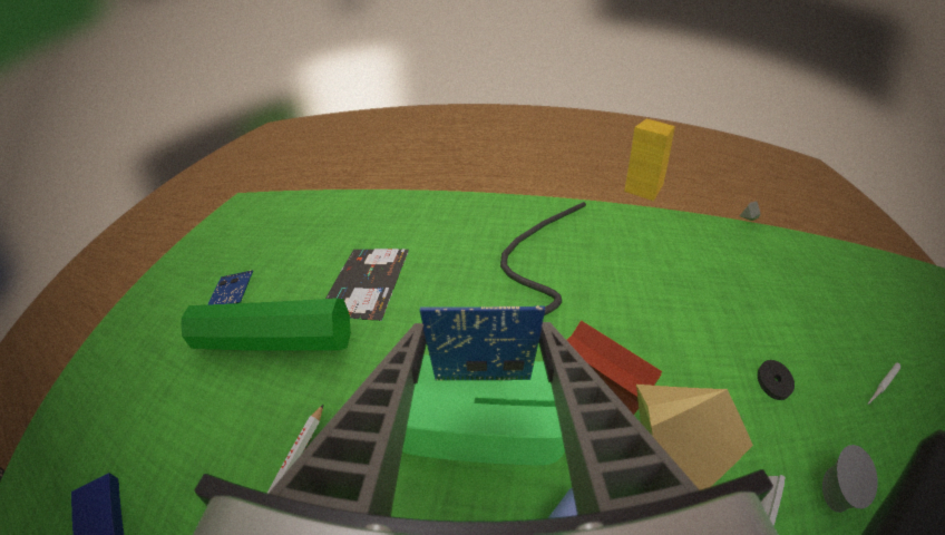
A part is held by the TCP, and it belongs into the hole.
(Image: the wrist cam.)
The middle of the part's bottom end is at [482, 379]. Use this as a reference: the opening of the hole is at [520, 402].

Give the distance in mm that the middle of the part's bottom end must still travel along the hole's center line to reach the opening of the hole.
15.4 mm
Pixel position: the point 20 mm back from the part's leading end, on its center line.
[482, 353]
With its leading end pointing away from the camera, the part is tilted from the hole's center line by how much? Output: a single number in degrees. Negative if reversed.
5
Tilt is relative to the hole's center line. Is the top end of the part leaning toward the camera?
Yes
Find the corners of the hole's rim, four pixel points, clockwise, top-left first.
[474, 397], [566, 400], [566, 406], [474, 402]
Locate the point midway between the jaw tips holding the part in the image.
[482, 329]
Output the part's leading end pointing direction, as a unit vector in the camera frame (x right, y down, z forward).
[0.00, 0.73, 0.68]
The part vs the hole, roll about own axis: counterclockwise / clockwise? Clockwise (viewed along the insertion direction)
counterclockwise
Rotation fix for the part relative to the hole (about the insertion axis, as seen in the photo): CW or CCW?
CW
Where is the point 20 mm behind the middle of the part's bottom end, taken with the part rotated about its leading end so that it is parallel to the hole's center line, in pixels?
[481, 349]
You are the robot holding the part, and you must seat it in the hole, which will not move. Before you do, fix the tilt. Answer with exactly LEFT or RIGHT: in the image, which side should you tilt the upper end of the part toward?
LEFT
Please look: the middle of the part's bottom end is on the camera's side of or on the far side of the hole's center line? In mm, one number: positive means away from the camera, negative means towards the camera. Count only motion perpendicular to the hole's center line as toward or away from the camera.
1.8
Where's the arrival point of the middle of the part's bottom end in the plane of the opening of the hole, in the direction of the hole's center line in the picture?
[483, 398]
